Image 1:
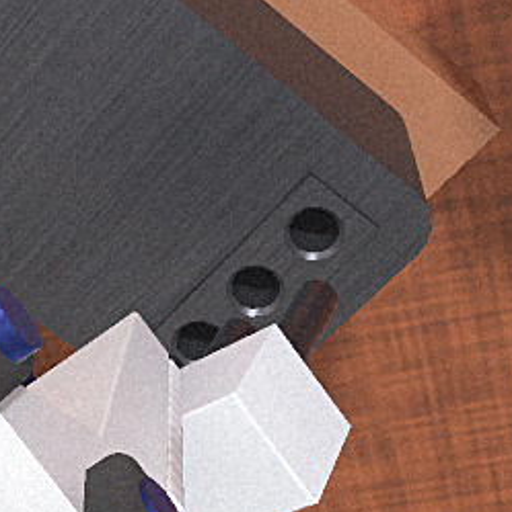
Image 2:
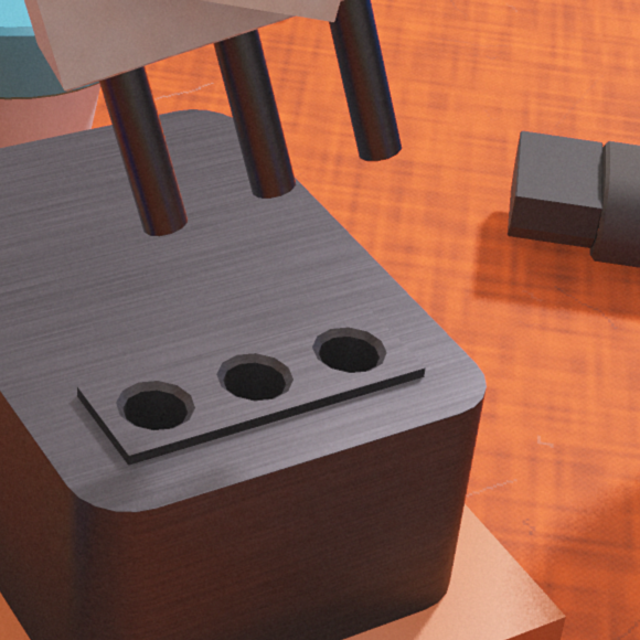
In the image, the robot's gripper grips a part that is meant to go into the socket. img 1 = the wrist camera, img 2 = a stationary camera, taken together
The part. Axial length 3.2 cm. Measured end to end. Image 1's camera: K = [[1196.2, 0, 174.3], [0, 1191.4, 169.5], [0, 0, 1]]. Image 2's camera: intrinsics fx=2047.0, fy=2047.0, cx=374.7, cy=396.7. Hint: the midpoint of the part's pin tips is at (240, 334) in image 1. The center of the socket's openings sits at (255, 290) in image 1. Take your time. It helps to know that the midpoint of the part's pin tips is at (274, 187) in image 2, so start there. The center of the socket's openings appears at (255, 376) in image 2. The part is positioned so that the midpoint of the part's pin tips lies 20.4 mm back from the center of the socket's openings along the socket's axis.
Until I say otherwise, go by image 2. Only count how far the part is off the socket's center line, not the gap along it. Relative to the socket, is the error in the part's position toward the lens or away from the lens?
Away from the lens

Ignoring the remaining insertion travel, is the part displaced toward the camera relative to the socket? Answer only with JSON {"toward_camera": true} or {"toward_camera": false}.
{"toward_camera": false}

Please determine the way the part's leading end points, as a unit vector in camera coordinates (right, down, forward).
[0.19, 0.81, 0.55]

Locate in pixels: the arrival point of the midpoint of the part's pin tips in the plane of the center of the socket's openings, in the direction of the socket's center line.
(259, 342)

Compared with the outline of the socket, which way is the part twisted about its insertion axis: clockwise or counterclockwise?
It's twisted clockwise.

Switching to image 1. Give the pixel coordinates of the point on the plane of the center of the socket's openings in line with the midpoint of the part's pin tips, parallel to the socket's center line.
(242, 252)

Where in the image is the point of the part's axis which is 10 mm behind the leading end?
(211, 381)

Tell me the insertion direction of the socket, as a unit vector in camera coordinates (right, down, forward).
[0.07, -0.42, 0.90]

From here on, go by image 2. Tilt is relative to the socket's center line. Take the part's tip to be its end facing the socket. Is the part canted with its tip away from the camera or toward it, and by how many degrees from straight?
Tip toward the camera, 5°

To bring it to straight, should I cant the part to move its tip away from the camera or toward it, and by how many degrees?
Tip away from the camera, 5°

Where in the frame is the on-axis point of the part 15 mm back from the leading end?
(241, 57)

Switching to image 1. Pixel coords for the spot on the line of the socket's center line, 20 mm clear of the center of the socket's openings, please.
(254, 374)

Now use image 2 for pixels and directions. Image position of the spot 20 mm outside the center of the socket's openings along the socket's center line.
(269, 223)

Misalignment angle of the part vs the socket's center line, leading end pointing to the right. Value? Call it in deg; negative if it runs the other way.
18

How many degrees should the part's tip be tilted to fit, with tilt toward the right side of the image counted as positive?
-18°
